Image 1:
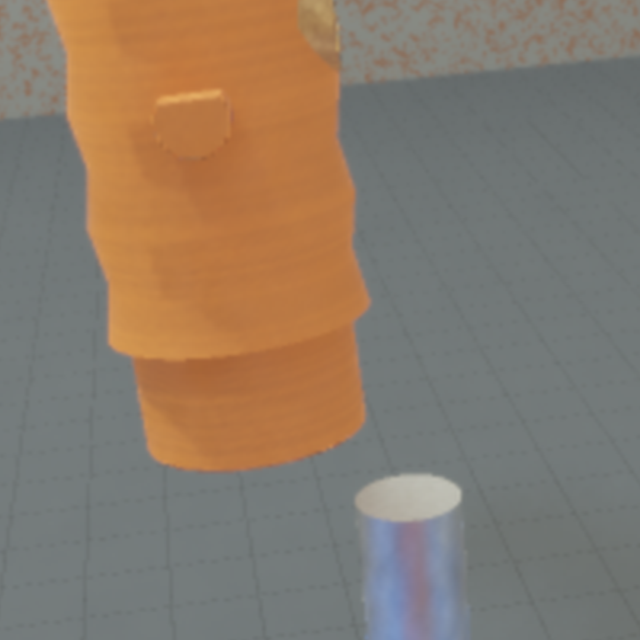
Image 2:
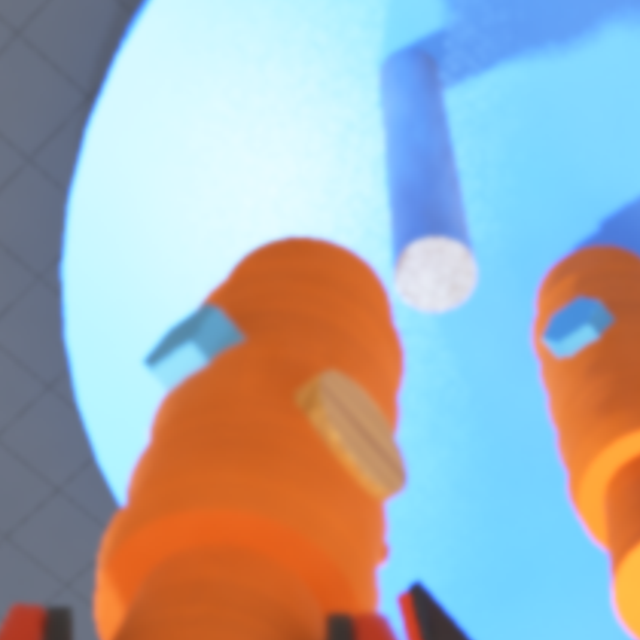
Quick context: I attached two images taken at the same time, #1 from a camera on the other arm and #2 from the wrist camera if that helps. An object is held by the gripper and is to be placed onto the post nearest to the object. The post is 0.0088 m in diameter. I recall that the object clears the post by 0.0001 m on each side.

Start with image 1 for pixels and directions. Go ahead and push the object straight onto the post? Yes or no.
No. Tilt the object's back end 3° right and 4° closer to the camera, pivoting on its leading end. Shift the object 12.1 mm right and 6.8 mm closer to the camera. Then guide it straight on.
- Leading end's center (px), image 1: (257, 432)
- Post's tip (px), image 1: (408, 497)
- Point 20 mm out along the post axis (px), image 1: (391, 266)
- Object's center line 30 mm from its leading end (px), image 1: (201, 81)
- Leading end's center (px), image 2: (304, 315)
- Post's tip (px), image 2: (435, 275)
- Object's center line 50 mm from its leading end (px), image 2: (233, 604)
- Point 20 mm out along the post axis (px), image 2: (447, 369)
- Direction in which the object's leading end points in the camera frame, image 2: [0.18, -0.41, 0.90]
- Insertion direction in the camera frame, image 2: [0.09, -0.43, 0.90]
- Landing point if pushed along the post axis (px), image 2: (305, 297)
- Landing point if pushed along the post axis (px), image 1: (262, 476)
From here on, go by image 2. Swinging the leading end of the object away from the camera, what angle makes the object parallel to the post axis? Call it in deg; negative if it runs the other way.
-2
